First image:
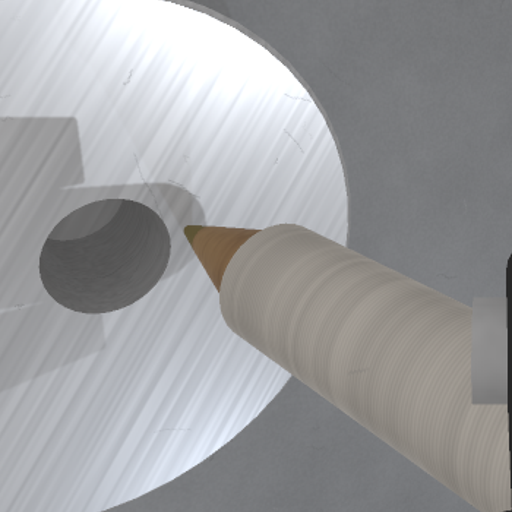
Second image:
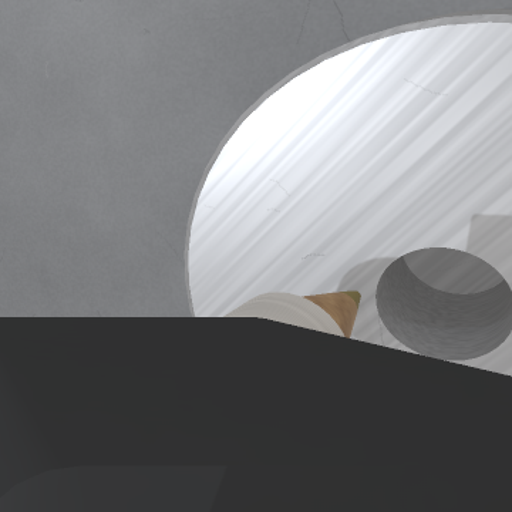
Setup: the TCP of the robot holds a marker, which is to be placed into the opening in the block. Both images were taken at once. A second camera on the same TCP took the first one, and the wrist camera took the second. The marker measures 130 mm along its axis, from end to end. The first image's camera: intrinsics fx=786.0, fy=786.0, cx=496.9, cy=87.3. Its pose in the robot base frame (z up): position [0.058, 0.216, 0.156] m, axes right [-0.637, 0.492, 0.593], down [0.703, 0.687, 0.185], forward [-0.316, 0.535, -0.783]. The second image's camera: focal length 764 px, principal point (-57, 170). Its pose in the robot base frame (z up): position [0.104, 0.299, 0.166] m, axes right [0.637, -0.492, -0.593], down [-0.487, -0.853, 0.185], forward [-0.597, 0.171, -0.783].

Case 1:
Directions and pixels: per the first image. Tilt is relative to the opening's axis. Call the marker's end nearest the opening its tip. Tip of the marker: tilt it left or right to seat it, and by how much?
Right by 10°
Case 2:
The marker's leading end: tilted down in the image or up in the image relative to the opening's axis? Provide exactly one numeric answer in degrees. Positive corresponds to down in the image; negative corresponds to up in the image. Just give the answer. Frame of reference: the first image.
1
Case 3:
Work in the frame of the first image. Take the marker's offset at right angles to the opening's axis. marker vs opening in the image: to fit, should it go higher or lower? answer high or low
low
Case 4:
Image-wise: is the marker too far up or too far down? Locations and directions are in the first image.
Too far up
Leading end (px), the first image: (188, 230)
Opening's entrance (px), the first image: (107, 256)
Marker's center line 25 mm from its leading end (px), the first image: (275, 281)
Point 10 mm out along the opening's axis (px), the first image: (123, 282)
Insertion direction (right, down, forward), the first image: [-0.59, -0.18, 0.78]
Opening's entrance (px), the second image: (442, 304)
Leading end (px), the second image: (355, 295)
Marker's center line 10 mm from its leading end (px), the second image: (331, 314)
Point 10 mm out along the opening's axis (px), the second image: (436, 328)
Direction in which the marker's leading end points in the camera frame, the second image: [0.72, -0.17, 0.67]
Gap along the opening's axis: 0.3 mm
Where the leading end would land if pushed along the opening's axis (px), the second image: (355, 294)
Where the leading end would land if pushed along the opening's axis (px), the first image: (187, 229)
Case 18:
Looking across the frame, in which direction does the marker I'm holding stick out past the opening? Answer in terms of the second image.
To the left.
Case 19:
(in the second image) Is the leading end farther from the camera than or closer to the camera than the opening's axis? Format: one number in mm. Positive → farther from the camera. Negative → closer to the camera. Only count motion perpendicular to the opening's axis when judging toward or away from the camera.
3.3
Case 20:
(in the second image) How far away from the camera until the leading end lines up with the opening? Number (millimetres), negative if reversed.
-3.3
